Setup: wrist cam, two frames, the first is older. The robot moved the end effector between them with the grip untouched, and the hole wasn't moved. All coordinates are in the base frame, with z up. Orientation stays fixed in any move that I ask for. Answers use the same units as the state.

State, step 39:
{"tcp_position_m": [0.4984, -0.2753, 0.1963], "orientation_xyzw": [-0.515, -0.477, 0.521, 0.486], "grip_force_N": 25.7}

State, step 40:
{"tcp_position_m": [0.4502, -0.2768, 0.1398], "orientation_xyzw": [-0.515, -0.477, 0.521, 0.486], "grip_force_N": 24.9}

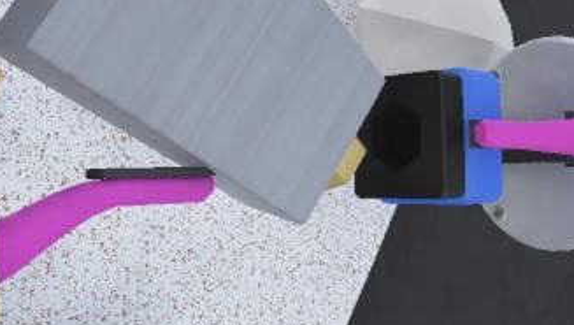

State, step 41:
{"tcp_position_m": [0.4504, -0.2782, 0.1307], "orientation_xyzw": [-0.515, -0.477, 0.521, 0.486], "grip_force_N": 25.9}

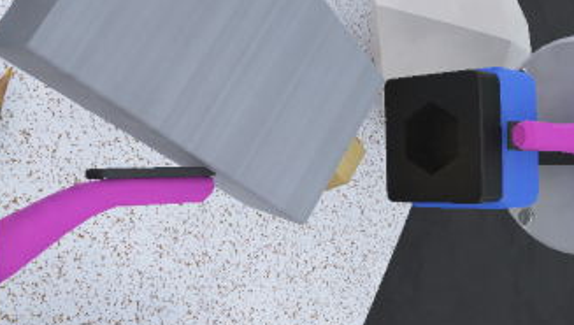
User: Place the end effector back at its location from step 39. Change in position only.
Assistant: [0.0480, 0.0029, 0.0656]
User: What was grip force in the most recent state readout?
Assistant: 25.9 N
